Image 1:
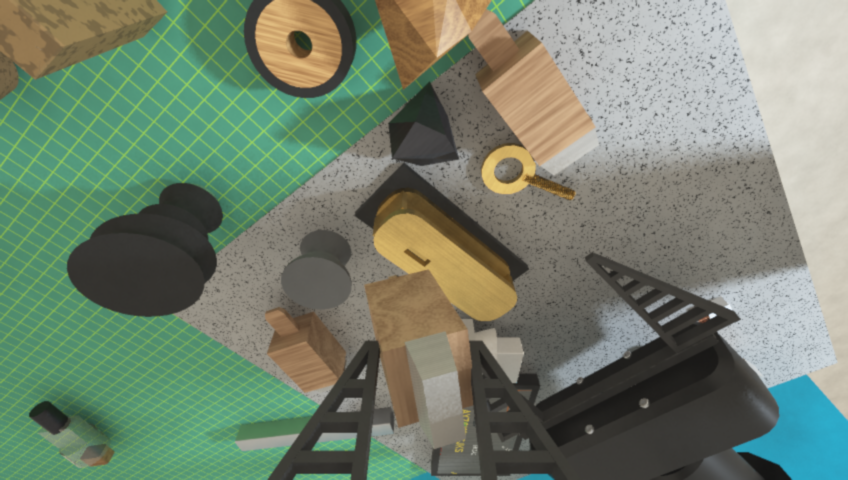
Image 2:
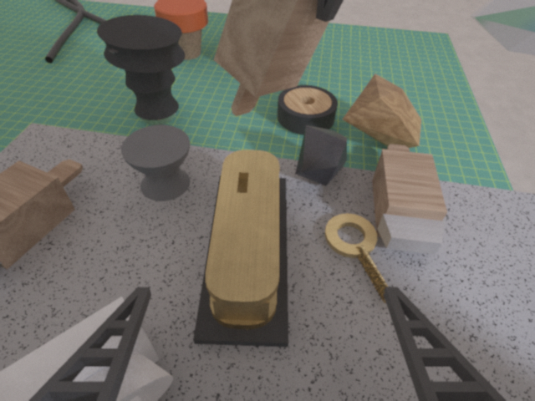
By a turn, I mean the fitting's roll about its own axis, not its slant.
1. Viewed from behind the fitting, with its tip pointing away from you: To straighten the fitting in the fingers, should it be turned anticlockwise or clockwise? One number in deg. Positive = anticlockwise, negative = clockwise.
-8.1
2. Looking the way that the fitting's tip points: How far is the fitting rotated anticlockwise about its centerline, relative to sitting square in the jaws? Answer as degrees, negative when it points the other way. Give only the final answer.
8.1
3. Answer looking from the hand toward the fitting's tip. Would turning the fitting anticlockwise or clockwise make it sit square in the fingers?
clockwise
